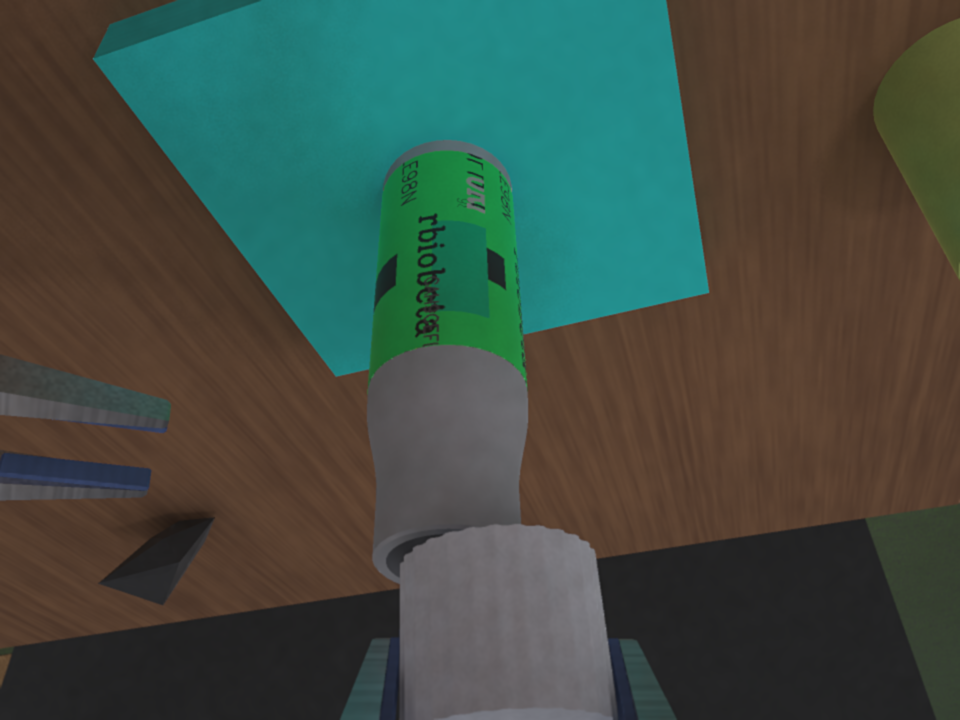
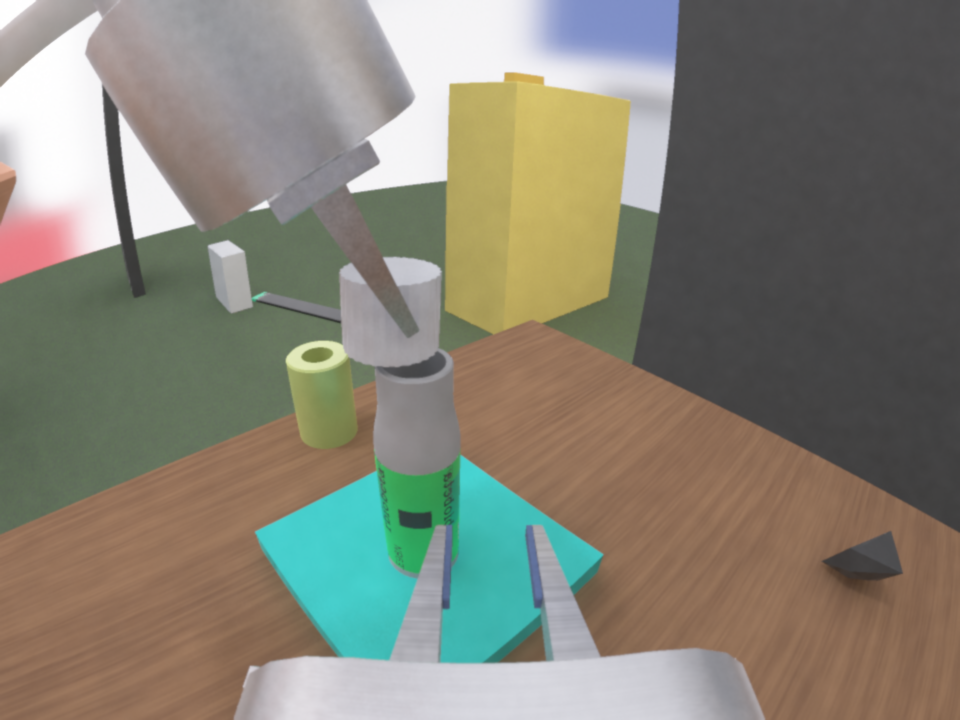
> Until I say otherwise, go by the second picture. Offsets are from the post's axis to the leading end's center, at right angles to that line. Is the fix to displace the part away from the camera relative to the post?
No
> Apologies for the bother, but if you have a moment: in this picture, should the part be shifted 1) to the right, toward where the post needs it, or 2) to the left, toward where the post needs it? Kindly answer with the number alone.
1
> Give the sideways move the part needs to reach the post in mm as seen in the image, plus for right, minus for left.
+7.5 mm
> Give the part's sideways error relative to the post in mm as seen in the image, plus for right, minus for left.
-7.5 mm
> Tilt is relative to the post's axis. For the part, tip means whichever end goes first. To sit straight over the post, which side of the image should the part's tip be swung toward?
Right
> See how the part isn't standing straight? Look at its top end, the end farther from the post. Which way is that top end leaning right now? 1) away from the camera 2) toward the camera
1
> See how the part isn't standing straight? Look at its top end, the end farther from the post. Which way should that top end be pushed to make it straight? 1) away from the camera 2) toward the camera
2
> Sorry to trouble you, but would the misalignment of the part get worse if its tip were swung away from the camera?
No
